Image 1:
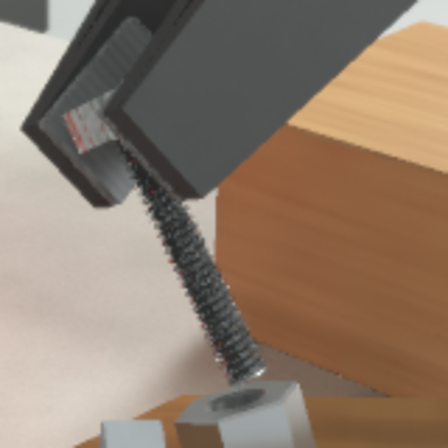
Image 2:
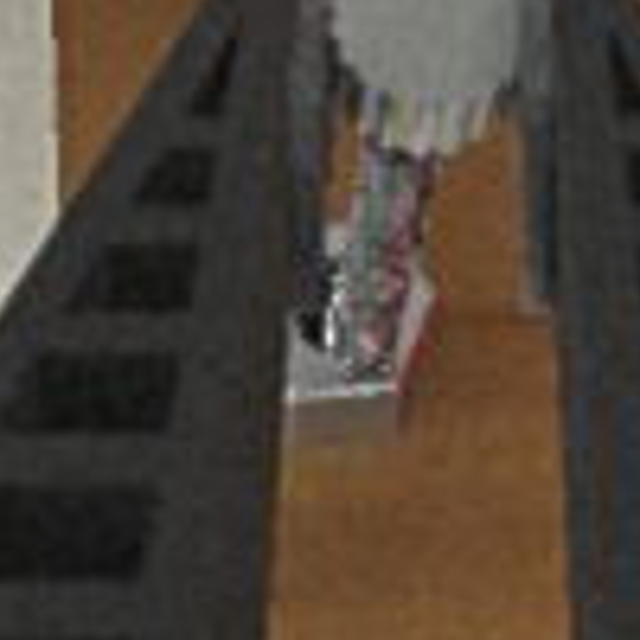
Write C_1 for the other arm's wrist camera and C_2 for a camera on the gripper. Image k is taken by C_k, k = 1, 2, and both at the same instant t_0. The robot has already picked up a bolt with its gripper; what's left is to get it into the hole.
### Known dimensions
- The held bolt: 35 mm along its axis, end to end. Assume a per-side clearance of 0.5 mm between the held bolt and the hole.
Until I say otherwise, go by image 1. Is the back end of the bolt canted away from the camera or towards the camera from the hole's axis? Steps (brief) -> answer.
If it were straight, the bolt would be seen about 77° from end-on
It's seen about 80° from end-on
Its back end leans 80 - 77 = 3° away from the camera, so its tip points towards the camera
=> away

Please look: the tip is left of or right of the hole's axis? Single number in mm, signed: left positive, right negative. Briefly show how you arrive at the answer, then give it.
Tip at (248, 377), hole at (235, 399)
Gap along the axis ≈ 1.3 mm
Pushed straight in, it lands at (251, 387)
Its miss has a component of 18.3 px right
Scale that way ≈ 9.08 px/mm
Offset = 18.3 / 9.08 = 2.0 mm
=> -2.0

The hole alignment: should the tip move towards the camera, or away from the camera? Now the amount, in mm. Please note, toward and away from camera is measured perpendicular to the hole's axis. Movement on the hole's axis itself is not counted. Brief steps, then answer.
Image 1: tip at (248, 377), hole at (235, 399)
Image 2: tip at (360, 346), hole at (336, 304)
Let g be the gap along the axis, d the offset away from image 1's camera, and s the offset to the right in image 1
s ≈ 2.0 mm
In image 1 it looks 2.0 mm out along the axis: 0.97 g + 0.24 d = 2.0
In image 2 it looks 1.4 mm across the axis (right is positive): 0.79 d - 0.62 s = 1.4
Solving: g = 1.2 mm, d = 3.3 mm
=> towards, 3.3 mm

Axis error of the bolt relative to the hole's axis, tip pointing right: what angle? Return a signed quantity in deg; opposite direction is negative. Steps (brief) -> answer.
Tip at (248, 377)
30 mm back along its center line: (130, 134)
If it were straight, that would be at (177, 117)
The difference has a component of 49.4 px left
At about 9.1 px/mm, that's 49.4 / 9.1 = 5.4 mm
Its back end leans asin(5.4 / 30) = 10° that way, so its tip points right
=> 10
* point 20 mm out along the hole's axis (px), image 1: (187, 224)
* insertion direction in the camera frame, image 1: [0.27, 0.96, 0.09]
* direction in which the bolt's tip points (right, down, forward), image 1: [0.44, 0.90, 0.04]
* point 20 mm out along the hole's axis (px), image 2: (327, 165)
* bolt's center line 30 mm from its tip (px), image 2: (417, 76)
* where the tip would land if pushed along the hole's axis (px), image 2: (360, 354)
